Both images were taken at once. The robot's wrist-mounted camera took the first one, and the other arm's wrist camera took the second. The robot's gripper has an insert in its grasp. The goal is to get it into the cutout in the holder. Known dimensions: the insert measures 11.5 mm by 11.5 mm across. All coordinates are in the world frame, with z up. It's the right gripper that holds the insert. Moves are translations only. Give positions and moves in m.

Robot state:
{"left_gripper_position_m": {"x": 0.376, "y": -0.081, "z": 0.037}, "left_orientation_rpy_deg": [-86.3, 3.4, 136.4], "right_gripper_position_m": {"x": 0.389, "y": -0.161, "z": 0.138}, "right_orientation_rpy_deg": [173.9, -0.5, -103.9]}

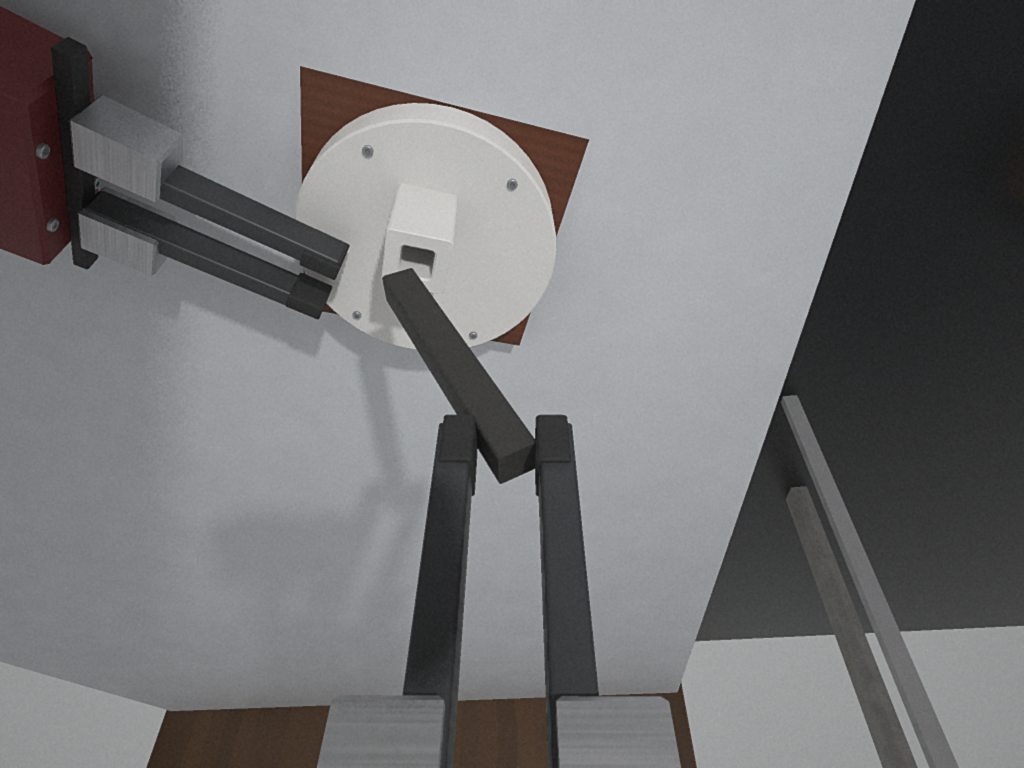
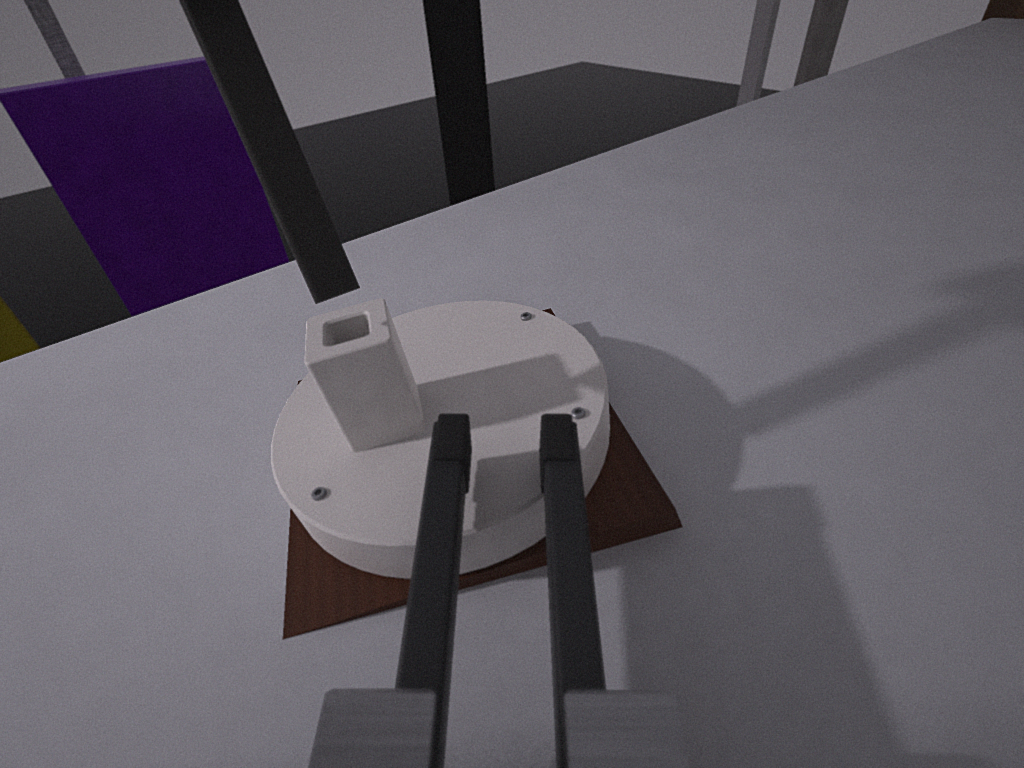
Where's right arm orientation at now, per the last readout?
[173.9, -0.5, -103.9]
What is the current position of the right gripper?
{"x": 0.389, "y": -0.161, "z": 0.138}
